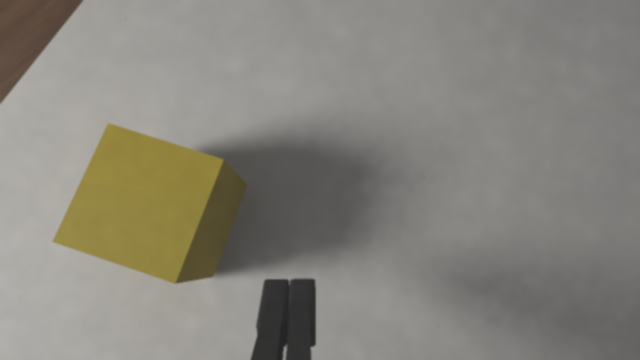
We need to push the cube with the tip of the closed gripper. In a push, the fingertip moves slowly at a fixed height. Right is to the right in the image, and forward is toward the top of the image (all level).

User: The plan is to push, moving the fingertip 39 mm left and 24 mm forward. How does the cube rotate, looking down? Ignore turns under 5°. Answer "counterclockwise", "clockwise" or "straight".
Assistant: straight

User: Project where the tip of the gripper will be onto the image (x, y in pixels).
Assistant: (184, 221)

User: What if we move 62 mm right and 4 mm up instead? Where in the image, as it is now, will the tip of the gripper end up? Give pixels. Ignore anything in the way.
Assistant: (468, 290)
